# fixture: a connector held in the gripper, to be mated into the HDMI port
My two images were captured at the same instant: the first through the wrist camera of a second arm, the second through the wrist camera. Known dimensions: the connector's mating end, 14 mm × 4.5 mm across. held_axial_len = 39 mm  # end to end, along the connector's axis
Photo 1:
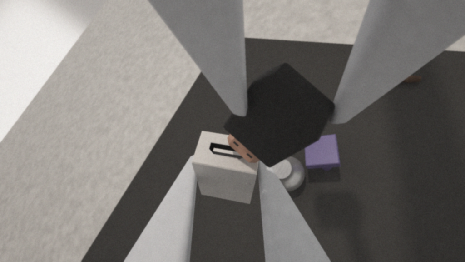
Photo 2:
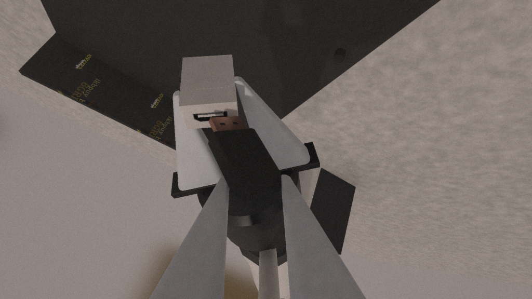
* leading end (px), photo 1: (241, 149)
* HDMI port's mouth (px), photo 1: (227, 150)
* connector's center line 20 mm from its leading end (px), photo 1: (266, 126)
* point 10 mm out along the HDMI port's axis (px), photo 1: (227, 136)
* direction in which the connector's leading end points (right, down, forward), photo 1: [-0.32, 0.41, 0.86]
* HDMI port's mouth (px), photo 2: (210, 116)
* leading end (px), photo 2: (223, 120)
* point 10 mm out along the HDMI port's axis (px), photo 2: (211, 134)
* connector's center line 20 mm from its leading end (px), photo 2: (242, 155)
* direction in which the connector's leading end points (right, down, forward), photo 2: [-0.46, -0.77, 0.43]
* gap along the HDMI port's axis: 2.6 mm
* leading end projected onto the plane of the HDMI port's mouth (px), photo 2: (223, 115)
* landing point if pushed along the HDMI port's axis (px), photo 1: (241, 153)

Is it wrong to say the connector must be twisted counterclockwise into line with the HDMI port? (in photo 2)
No

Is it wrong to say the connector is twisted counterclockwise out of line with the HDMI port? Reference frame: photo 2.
Yes

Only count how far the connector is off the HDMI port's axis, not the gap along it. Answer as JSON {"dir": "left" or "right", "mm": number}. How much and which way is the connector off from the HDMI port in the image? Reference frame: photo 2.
{"dir": "right", "mm": 5.3}

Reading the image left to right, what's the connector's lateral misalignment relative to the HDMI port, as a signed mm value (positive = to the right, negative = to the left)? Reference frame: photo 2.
+5.3 mm

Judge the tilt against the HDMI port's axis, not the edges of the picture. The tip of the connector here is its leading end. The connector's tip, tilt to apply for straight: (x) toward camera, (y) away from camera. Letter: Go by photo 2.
y

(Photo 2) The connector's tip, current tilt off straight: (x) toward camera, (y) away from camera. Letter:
x

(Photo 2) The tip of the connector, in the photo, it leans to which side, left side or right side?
left
